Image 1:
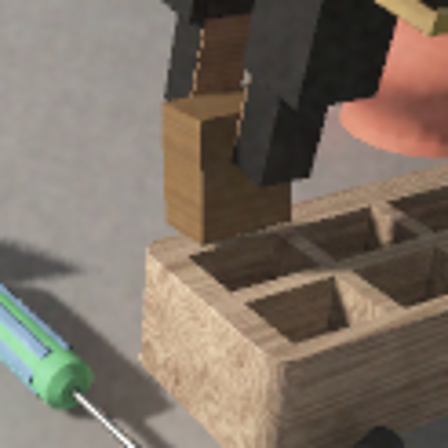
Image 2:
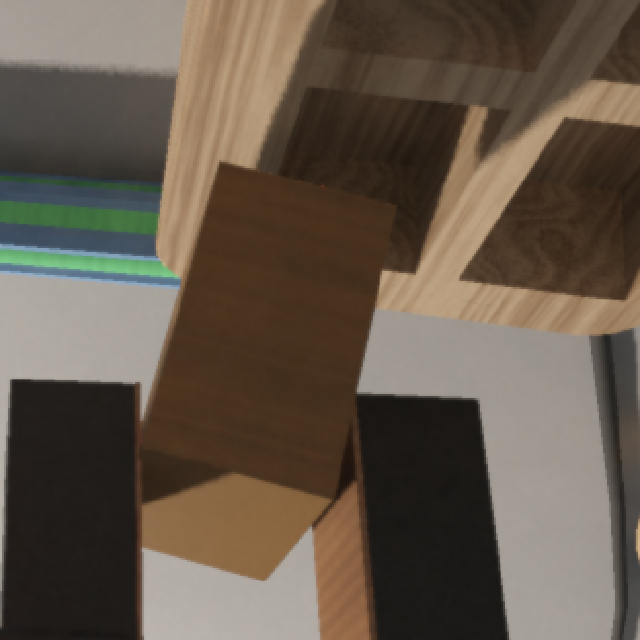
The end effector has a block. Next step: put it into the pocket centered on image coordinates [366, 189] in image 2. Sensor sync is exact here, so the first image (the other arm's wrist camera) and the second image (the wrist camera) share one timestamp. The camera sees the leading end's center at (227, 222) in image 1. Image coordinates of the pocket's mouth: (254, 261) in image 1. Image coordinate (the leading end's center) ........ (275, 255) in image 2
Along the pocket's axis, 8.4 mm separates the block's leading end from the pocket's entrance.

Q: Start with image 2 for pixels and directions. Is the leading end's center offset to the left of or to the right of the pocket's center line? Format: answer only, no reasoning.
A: Left
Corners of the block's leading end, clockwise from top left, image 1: (165, 222), (250, 200), (290, 221), (202, 246)
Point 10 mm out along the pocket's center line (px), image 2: (362, 261)
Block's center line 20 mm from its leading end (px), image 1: (226, 154)
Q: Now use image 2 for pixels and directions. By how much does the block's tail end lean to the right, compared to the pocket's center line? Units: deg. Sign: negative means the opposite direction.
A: -8
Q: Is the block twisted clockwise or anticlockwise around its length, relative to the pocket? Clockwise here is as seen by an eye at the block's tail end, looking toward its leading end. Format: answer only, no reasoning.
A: Clockwise
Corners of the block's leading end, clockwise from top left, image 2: (219, 159), (397, 204), (321, 334), (176, 296)
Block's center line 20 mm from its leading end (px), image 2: (238, 402)
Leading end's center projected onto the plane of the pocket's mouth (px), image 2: (280, 196)
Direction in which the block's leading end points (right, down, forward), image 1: [0.07, 0.90, 0.43]
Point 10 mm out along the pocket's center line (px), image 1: (257, 229)
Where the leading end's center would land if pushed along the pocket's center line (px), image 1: (224, 248)
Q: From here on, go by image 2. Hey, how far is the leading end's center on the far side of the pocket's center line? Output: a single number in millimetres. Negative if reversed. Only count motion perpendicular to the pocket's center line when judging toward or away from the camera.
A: 1.2
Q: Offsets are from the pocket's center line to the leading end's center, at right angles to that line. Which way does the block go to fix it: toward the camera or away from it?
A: Toward the camera, 1.2 mm.
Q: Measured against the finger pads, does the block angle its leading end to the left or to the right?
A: Right
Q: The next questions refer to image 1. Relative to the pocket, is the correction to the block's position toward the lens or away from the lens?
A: Toward the lens
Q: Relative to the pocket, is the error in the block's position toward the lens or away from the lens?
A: Away from the lens
